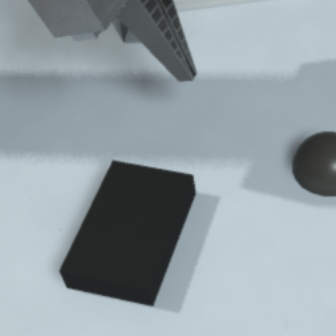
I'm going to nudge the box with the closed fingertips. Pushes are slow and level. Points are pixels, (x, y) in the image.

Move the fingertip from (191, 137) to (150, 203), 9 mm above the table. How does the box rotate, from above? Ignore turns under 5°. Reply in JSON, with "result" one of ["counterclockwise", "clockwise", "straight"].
{"result": "straight"}
